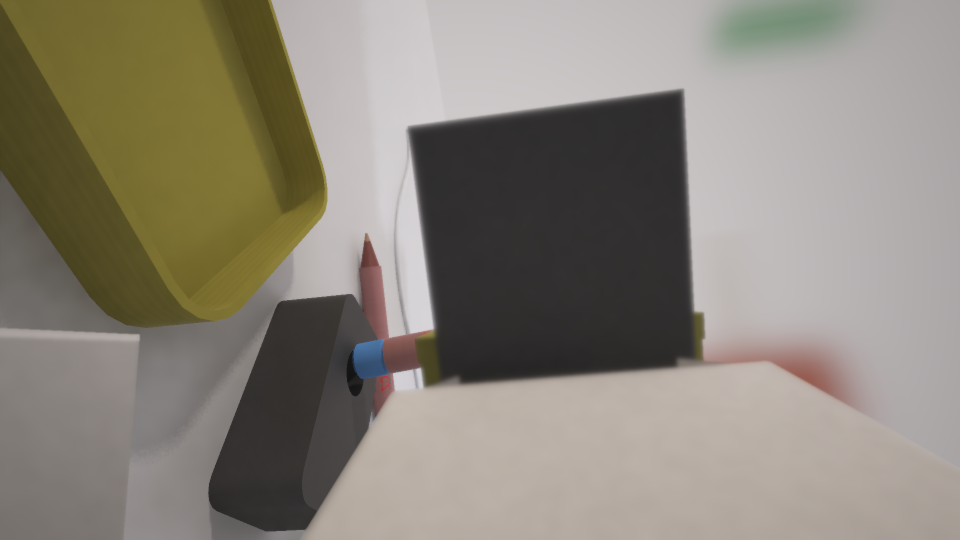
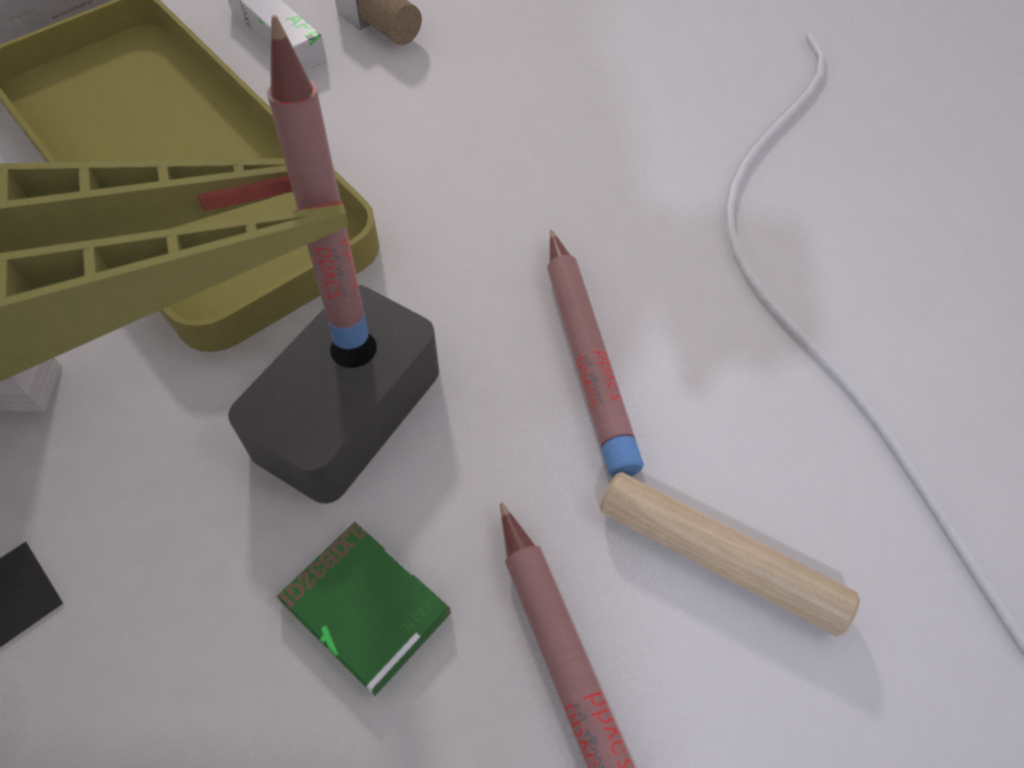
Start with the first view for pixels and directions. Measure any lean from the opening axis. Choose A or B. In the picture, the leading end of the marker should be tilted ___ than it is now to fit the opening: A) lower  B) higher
B
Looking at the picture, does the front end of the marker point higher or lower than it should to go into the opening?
lower
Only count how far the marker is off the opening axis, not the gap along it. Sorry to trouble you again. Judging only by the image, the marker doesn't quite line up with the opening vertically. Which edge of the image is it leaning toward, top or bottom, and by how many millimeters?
Top, 4 mm
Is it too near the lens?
Yes
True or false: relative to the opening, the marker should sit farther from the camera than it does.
True
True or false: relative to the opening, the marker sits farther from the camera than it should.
False
